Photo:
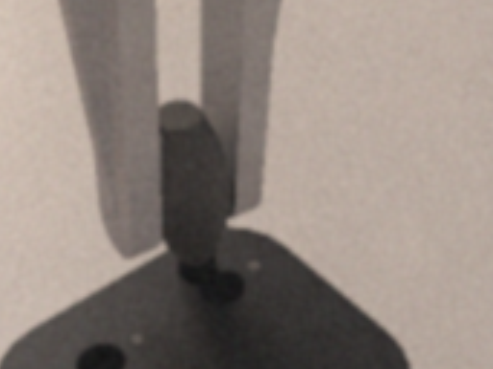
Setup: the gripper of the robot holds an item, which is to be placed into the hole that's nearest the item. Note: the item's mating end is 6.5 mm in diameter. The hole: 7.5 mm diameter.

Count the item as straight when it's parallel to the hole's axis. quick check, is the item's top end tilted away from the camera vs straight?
no
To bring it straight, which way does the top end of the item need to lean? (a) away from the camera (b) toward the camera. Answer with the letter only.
a
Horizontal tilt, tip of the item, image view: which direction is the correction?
Left
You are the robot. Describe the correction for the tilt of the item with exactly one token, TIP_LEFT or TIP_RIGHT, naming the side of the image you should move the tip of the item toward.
TIP_LEFT
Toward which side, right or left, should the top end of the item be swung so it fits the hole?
right
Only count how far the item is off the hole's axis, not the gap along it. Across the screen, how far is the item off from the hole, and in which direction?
4.0 mm to the left
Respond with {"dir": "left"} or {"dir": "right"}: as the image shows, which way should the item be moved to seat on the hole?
{"dir": "right"}
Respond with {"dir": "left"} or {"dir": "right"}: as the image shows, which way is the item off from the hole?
{"dir": "left"}
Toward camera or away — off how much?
2.4 mm away from the camera.
